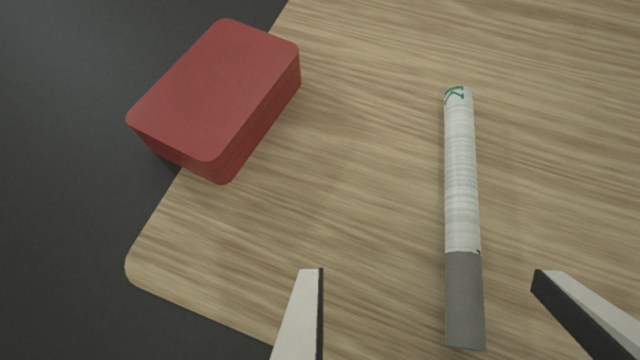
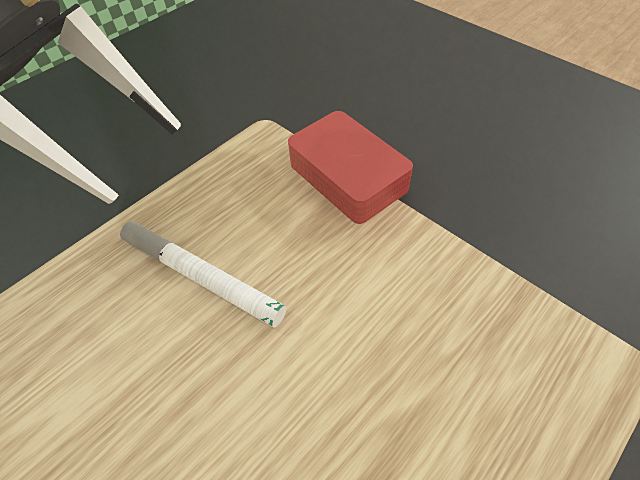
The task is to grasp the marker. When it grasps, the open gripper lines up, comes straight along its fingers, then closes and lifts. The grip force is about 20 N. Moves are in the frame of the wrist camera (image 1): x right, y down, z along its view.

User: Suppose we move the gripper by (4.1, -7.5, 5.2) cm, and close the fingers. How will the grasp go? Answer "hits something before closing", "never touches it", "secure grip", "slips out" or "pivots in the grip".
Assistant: never touches it
